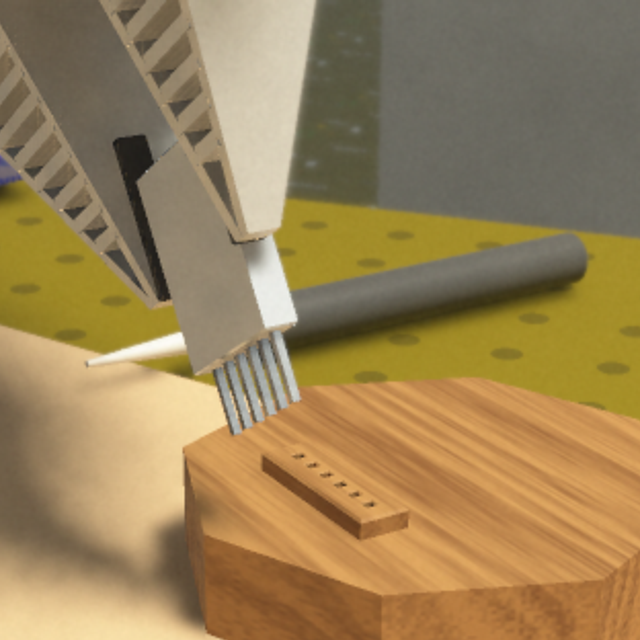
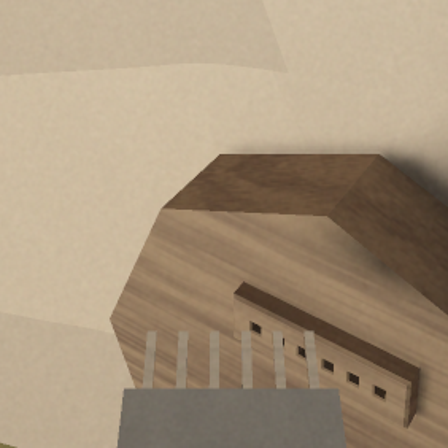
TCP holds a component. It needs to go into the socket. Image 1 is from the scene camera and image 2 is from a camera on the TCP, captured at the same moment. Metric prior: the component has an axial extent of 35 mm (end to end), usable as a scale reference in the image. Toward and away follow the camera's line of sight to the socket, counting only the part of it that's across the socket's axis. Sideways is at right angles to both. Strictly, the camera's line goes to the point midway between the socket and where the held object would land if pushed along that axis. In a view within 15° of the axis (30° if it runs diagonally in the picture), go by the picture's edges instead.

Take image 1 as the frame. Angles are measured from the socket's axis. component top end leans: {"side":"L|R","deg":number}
{"side":"L","deg":17}

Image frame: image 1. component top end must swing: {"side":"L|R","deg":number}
{"side":"R","deg":17}

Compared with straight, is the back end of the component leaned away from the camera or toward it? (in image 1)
Away from the camera

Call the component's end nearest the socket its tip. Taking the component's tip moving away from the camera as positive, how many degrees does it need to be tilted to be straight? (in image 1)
30°

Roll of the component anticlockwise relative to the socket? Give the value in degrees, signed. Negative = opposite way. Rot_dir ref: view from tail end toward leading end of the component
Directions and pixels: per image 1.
0

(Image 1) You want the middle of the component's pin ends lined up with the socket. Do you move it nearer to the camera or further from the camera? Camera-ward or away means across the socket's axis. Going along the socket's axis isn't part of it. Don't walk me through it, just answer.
further

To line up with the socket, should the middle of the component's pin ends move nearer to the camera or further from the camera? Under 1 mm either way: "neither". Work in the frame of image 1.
further
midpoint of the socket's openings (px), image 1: (333, 478)
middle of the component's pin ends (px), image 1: (265, 419)
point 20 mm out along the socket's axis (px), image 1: (334, 335)
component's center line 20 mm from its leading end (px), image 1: (218, 264)
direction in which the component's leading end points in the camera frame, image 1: [0.29, 0.96, 0.00]
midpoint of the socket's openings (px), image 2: (315, 360)
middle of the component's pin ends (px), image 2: (230, 334)
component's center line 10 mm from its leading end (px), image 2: (231, 412)
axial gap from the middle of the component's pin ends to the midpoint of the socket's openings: 12.9 mm
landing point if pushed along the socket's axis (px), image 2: (288, 265)
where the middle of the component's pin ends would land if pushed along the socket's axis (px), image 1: (265, 512)
